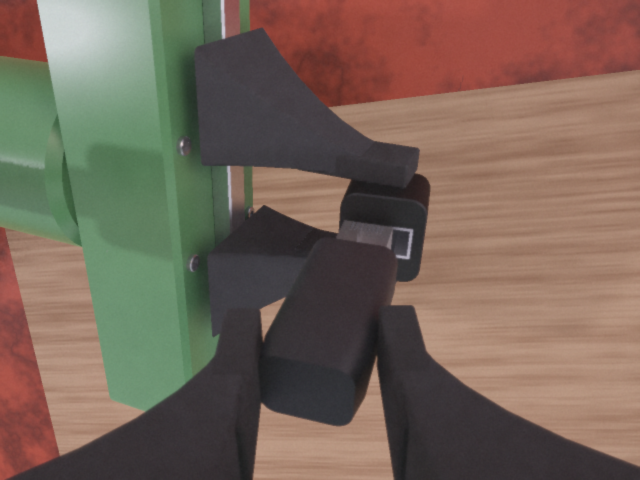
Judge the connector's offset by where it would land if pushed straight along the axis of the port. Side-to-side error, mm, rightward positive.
-4.1 mm
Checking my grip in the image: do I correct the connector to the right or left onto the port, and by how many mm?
Right, 4.1 mm
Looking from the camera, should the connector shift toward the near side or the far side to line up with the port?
Far side
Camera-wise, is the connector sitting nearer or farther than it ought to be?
nearer
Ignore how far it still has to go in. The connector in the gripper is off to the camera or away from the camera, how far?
To the camera, 1.5 mm.
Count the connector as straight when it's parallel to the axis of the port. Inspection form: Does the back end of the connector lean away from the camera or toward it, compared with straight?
The back end leans 3° away from the camera.
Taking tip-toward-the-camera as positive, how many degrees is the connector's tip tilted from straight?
3 degrees
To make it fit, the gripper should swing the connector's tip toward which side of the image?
Left
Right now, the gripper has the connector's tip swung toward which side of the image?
Right
